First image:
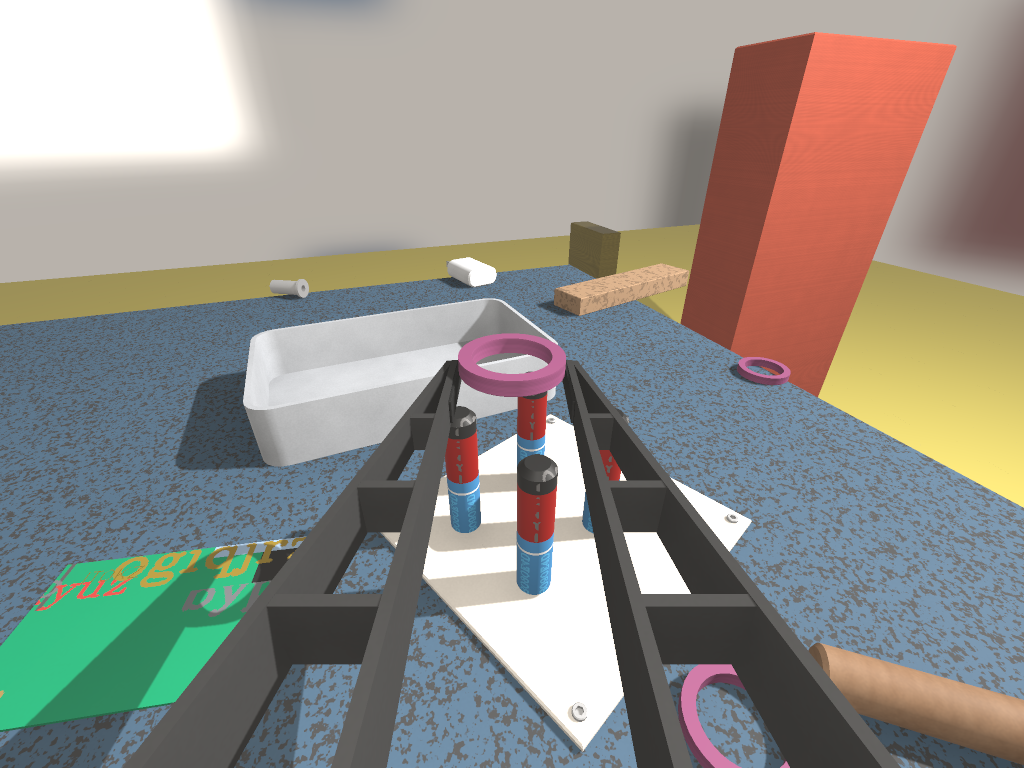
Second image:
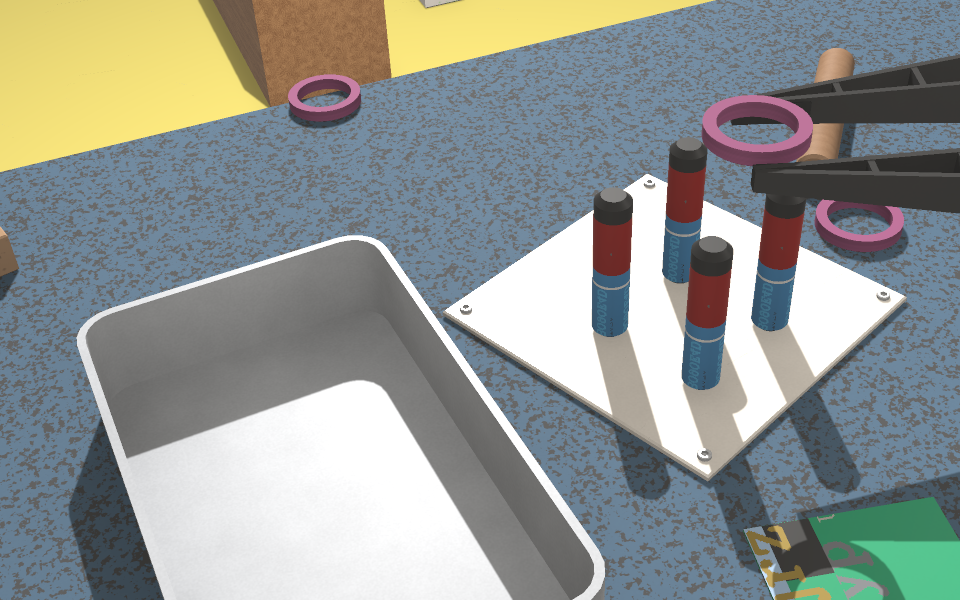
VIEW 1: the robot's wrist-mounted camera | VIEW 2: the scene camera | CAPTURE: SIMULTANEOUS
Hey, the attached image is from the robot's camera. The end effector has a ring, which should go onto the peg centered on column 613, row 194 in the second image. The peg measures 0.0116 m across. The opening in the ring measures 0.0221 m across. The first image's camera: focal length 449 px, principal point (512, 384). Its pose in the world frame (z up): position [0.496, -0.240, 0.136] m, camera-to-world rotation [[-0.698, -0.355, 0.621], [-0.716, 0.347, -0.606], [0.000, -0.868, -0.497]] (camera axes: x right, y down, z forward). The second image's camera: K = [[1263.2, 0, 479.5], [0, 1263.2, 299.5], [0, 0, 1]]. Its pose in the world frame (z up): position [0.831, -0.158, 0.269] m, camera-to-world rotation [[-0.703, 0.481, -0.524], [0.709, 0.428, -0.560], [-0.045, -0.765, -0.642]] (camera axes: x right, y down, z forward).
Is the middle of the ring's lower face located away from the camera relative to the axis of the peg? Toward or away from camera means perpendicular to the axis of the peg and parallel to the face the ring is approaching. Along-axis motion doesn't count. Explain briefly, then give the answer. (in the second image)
The second image: lower end at (755, 137), peg at (613, 194)
The first image: lower end at (511, 370), peg at (532, 375)
Let g be the gap along the axis, d the offset away from the second image's camera, and s the offset to the right in the second image
s ≈ 38.6 mm
In the second image it looks 16.4 mm out along the axis: 0.82 g + 0.58 d - 0.04 s = 16.4
In the first image it looks -5.9 mm across the axis (right is positive): 0.99 d - 0.12 s = -5.9
Solving: g = 22.8 mm, d = -1.3 mm
So: no
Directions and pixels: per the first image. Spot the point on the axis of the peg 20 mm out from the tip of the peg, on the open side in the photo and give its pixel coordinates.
(534, 326)
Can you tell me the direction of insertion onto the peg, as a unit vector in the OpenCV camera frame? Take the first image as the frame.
[0.00, 0.87, 0.50]
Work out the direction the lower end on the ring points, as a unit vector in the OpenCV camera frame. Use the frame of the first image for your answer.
[-0.01, 0.87, 0.50]
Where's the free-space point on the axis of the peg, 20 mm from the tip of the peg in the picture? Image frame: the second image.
(615, 136)
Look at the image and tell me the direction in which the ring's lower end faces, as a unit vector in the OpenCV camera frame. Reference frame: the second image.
[0.05, 0.77, 0.63]
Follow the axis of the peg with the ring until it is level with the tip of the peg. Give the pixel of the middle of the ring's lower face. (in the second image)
(748, 204)
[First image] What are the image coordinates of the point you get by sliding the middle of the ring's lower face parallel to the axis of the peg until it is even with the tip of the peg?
(511, 435)
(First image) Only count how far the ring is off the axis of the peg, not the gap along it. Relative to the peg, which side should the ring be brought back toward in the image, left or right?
Right
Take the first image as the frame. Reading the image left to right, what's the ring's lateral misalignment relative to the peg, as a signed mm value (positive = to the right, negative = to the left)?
-6.7 mm
